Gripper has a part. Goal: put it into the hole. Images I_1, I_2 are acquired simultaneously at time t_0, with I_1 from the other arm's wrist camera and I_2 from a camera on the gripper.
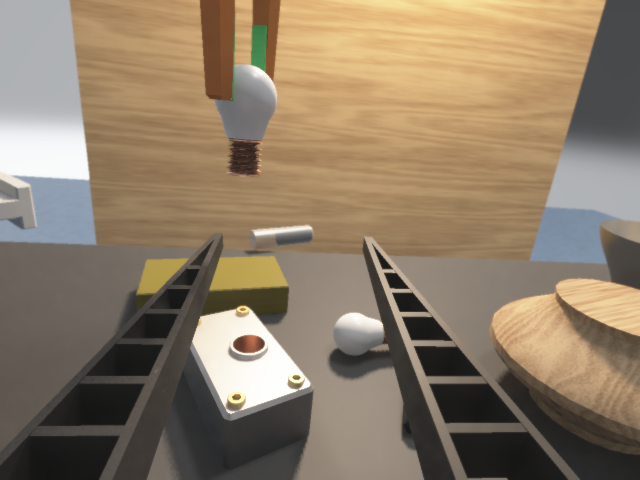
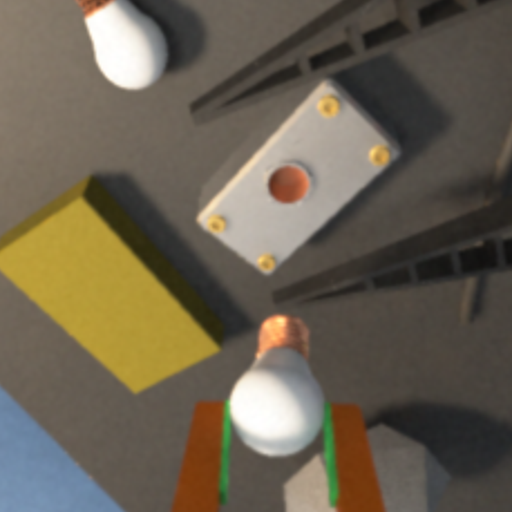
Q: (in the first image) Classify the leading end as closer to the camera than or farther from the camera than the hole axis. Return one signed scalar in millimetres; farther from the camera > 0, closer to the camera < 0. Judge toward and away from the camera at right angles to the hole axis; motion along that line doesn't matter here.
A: 3.9
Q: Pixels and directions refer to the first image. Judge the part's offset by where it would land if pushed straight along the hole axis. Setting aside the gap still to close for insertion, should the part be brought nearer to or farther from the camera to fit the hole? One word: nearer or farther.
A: nearer
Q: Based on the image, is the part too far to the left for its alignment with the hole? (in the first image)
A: Yes
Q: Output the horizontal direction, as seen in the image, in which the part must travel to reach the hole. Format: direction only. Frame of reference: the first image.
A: right
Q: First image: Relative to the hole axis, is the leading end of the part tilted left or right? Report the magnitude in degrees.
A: 0 degrees
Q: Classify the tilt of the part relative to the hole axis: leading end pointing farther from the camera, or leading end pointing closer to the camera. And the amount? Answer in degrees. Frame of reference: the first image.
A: 5 degrees closer
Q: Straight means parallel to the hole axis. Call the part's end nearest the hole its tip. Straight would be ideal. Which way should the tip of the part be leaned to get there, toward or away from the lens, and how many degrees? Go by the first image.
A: Away from the lens, 5°
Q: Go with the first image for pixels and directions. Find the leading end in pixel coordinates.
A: (243, 174)
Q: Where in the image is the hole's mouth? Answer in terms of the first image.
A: (249, 343)
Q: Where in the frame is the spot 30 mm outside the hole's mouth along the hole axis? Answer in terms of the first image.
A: (251, 274)
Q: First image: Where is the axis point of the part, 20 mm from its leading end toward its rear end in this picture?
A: (245, 114)
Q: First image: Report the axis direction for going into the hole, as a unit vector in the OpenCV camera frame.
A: [-0.09, 0.94, 0.33]
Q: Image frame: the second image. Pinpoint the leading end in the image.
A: (284, 332)
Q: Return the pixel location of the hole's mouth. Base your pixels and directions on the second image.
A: (287, 185)
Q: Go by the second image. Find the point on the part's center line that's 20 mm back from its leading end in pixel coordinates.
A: (279, 391)
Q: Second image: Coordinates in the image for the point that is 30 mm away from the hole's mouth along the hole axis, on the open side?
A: (290, 235)
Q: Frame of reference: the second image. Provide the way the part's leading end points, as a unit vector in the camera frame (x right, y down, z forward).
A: [0.08, -0.70, 0.71]
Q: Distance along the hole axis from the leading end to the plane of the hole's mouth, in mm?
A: 66.0 mm
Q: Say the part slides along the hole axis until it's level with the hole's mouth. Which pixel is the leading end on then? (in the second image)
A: (281, 200)
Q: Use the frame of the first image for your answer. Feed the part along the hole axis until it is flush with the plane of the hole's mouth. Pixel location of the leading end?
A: (239, 338)
